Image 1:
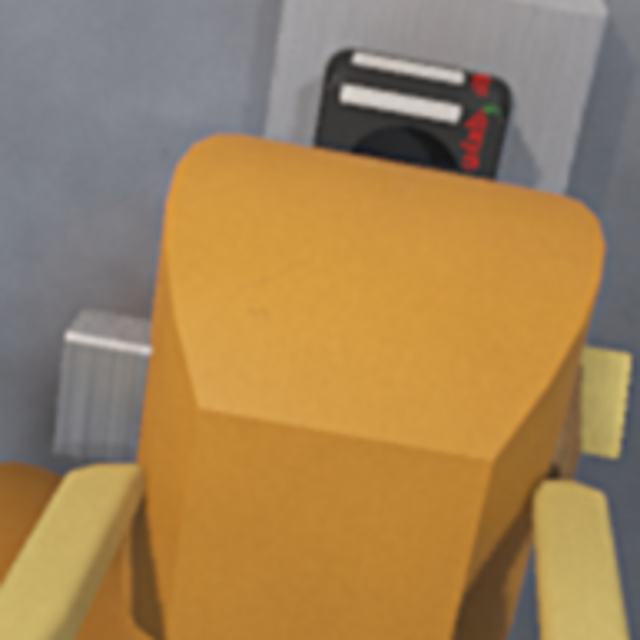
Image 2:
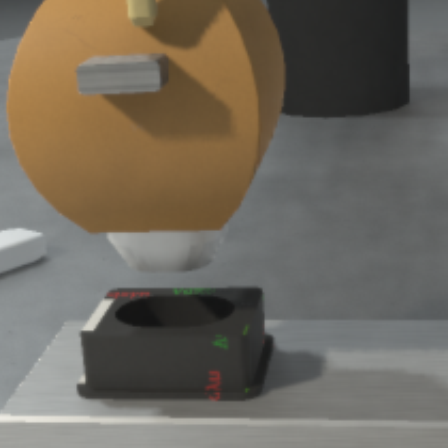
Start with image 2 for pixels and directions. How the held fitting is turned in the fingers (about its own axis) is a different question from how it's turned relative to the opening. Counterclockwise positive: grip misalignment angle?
-9°
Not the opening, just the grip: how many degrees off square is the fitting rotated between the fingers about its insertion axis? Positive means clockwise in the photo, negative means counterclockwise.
9°
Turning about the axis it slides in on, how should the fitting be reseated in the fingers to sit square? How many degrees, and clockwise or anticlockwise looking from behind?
9 degrees anticlockwise
